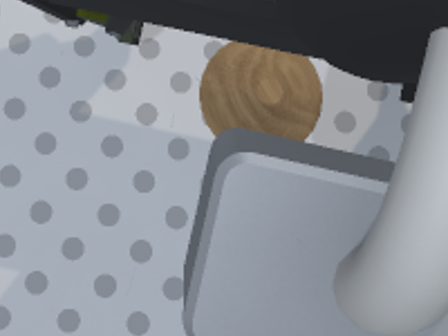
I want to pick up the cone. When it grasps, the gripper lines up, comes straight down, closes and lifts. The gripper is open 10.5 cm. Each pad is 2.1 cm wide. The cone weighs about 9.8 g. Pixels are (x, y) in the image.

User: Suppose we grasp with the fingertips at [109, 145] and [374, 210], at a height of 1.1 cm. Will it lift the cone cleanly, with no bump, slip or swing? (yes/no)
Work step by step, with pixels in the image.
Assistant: Way in: clear.
Between the pads: nothing. They close 1.0 cm short of it.
Answer: no
